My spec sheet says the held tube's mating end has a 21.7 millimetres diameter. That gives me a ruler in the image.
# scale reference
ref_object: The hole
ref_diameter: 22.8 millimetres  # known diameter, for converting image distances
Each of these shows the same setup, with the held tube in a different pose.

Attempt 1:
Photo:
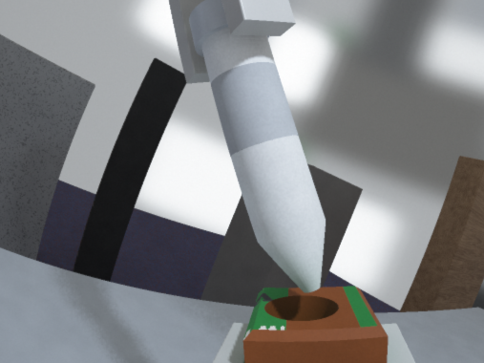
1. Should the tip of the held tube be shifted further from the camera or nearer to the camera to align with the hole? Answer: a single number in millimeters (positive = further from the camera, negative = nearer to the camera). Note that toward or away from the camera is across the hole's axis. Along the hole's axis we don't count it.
-1.1

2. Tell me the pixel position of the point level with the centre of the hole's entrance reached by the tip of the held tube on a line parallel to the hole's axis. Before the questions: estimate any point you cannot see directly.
(312, 305)

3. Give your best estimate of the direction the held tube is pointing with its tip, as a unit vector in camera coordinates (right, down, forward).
[0.31, 0.94, -0.11]

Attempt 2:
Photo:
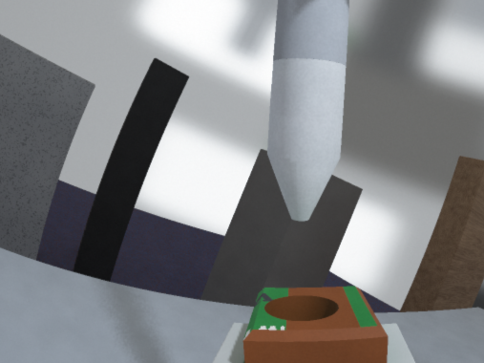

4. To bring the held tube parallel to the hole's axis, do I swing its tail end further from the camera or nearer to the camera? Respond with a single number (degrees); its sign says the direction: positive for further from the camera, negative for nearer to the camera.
10

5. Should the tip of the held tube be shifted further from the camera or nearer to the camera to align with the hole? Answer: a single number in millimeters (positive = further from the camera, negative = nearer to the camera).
-2.2

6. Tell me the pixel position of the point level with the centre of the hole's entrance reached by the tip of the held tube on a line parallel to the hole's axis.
(301, 304)

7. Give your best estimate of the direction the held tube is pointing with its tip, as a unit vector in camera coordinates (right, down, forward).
[-0.06, 1.00, 0.04]

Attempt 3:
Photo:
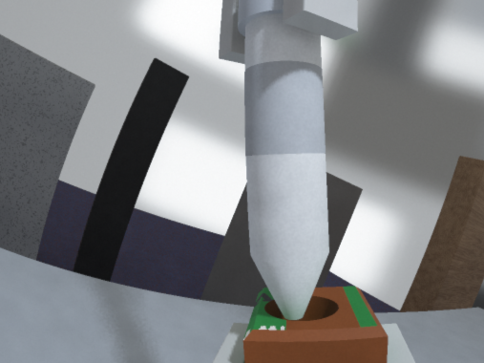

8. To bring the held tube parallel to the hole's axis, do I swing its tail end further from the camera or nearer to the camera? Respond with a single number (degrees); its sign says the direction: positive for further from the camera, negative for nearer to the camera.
2

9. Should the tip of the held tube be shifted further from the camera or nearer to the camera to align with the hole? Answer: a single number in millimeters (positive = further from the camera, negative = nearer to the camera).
8.3

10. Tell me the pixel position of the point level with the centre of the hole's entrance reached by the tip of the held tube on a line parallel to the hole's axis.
(293, 317)

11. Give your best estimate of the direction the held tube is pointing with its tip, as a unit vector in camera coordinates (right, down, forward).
[0.04, 0.99, -0.09]

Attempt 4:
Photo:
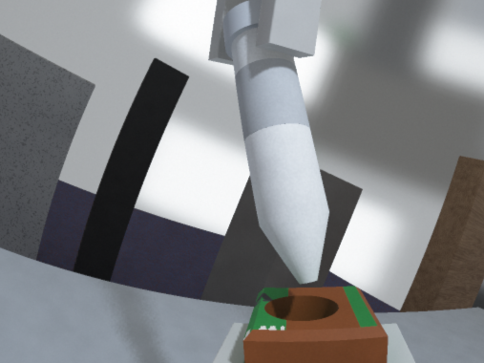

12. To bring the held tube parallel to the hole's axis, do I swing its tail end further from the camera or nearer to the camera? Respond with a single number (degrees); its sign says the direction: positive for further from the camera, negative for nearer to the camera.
-13

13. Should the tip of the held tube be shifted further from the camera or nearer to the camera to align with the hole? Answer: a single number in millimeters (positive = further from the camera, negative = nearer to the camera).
2.5

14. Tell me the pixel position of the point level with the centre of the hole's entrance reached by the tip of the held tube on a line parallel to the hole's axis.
(308, 309)

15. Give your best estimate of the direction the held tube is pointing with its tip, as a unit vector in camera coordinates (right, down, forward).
[0.22, 0.92, -0.32]

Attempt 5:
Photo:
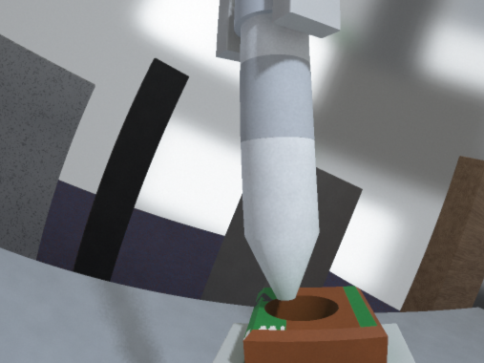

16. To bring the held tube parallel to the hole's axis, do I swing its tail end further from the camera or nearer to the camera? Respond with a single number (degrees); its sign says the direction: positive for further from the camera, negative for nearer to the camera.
-2

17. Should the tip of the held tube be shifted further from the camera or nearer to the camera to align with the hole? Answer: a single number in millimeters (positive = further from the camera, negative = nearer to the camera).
3.6

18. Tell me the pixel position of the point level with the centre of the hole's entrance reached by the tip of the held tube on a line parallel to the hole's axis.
(286, 311)

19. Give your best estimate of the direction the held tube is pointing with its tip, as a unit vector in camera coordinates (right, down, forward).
[0.05, 0.99, -0.15]

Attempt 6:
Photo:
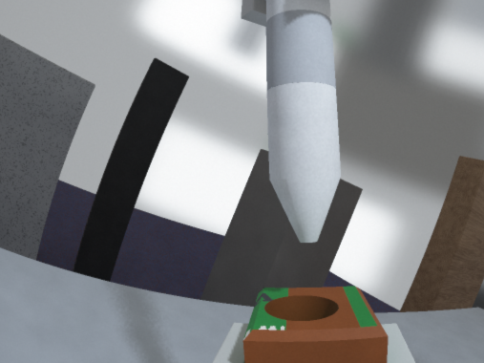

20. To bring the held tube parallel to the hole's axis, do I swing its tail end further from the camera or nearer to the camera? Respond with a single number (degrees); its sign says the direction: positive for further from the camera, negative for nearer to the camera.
-1

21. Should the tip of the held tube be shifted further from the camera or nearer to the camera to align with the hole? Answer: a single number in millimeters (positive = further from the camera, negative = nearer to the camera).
-1.8

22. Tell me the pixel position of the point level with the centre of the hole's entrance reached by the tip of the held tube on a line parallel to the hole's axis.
(309, 304)

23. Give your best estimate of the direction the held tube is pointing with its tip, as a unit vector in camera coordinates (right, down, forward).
[0.05, 0.99, -0.14]

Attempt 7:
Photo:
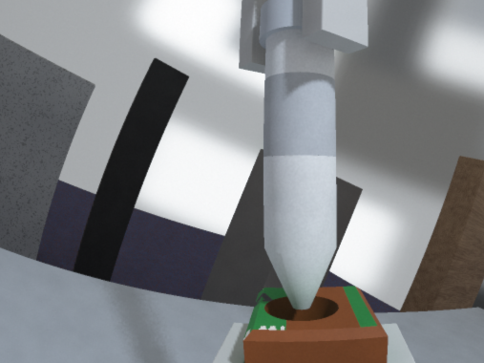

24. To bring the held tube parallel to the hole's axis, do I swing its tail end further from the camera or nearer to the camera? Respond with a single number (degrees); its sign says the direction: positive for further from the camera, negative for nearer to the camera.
0

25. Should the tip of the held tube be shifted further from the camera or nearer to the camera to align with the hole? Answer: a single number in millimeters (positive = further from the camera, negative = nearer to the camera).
0.0

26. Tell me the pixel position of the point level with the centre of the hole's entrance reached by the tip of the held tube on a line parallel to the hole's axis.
(301, 307)

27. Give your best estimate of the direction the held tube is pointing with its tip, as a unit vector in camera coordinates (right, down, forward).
[0.01, 0.99, -0.13]

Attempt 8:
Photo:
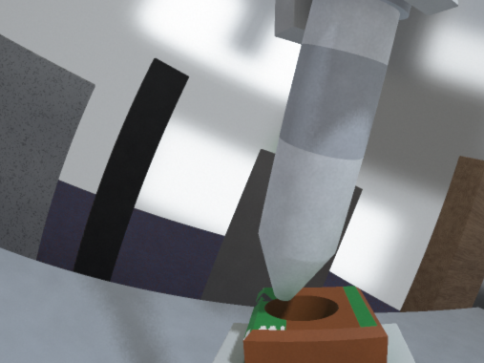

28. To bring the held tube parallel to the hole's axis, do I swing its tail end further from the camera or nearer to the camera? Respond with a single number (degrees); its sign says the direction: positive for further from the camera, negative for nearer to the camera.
18

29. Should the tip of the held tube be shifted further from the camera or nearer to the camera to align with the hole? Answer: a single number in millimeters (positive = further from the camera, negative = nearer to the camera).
4.1

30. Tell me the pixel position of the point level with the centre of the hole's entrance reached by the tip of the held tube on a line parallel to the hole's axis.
(283, 312)

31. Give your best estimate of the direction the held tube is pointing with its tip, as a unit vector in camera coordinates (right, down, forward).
[-0.24, 0.96, 0.16]
